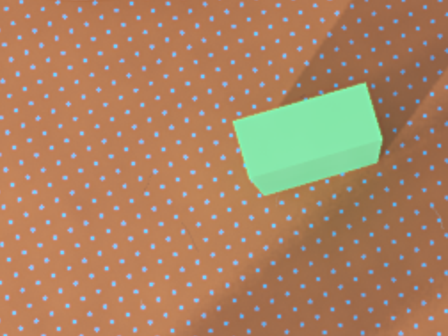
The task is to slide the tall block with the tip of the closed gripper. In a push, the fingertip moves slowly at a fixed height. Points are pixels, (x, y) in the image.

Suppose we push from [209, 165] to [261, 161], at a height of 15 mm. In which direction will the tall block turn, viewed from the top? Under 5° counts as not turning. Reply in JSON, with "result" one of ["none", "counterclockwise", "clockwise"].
{"result": "none"}
